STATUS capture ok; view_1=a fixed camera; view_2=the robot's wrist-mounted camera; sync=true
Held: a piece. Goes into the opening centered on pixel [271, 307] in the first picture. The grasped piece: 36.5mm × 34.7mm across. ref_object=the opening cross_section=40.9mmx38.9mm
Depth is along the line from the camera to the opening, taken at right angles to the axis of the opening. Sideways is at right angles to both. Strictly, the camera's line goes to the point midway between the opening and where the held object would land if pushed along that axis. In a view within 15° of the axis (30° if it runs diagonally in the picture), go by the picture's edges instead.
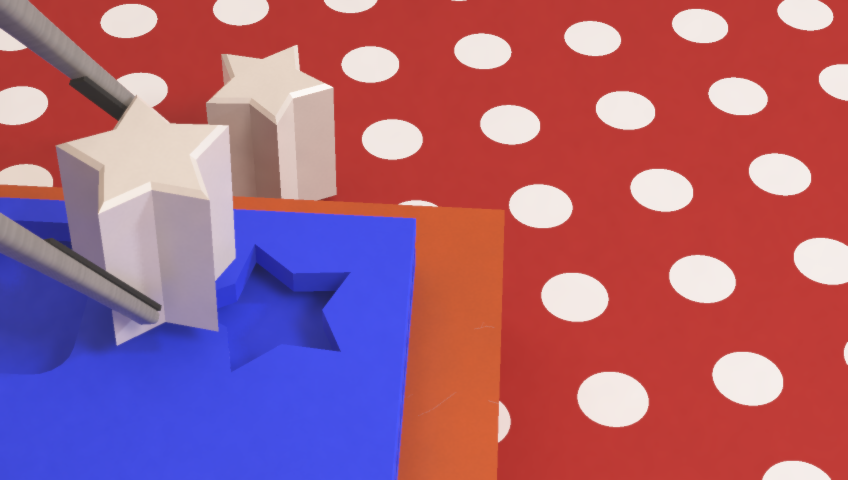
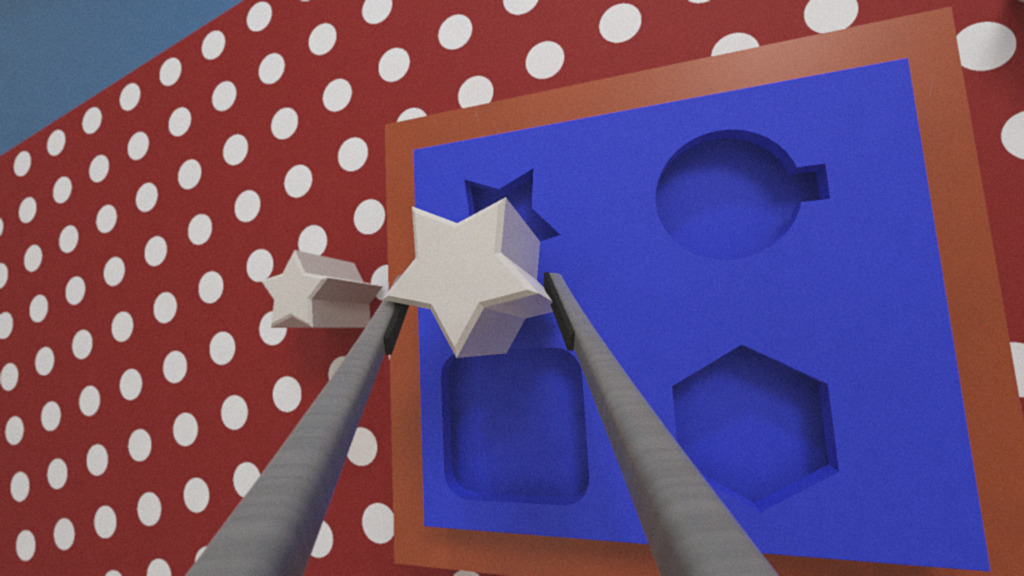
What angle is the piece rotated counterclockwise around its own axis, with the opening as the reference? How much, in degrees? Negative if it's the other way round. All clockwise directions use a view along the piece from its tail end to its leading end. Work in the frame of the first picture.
-2
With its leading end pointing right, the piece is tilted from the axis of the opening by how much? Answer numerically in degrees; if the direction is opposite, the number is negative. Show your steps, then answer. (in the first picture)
Leading end at [160, 290]
30 mm back along its center line: [150, 199]
If it were straight, that would be at [146, 195]
The difference has a component of 3.8 px right
At about 4.7 px/mm, that's 3.8 / 4.7 = 0.8 mm
Its tail end leans asin(0.8 / 30) = 2° that way, so its leading end points left
=> -2
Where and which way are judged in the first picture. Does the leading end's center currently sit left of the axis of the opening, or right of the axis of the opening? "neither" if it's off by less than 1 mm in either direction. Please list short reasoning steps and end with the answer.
Leading end at [160, 290], opening at [271, 307]
Gap along the axis ≈ 7.0 mm
Pushed straight in, it lands at [163, 311]
Its miss has a component of 108.1 px left
Scale that way ≈ 4.33 px/mm
Offset = 108.1 / 4.33 = 25.0 mm
=> Left
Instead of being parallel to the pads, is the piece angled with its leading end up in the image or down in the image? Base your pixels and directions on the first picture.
Down
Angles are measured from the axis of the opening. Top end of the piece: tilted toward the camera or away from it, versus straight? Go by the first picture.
Toward
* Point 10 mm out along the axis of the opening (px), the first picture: [269, 277]
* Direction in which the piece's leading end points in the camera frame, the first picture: [-0.05, 0.68, 0.73]
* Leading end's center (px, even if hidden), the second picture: [506, 292]
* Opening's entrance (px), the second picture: [500, 222]
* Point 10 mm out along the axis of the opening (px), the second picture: [491, 215]
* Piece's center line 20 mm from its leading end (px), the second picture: [488, 284]
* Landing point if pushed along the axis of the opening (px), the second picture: [512, 294]
